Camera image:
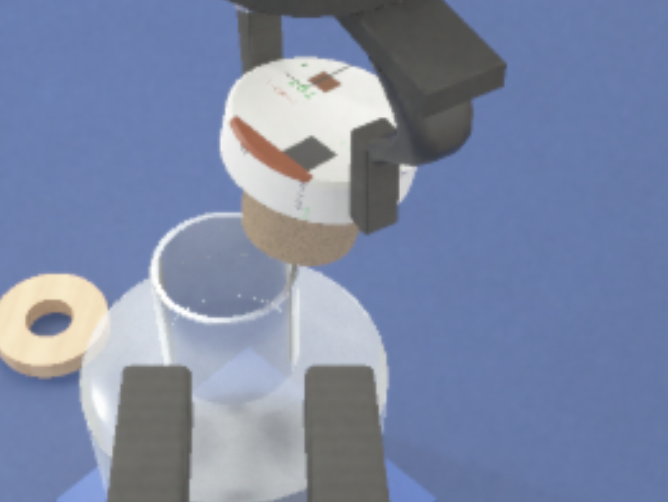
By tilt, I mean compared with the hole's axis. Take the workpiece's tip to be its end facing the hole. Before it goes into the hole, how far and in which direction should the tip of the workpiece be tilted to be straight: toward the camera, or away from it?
3° away from the camera
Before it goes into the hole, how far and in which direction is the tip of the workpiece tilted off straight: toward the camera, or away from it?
3° toward the camera
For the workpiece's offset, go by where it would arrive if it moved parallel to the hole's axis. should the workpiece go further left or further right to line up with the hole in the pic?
further left
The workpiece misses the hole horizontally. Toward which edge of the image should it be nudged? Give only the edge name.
left
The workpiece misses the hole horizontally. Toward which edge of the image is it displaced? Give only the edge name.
right
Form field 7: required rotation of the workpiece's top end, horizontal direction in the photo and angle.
Left, 11°
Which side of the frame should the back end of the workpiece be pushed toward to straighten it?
Left
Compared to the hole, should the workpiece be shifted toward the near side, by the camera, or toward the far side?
Toward the near side, 9.3 mm.
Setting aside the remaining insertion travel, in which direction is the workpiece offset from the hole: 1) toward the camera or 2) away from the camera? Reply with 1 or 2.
2
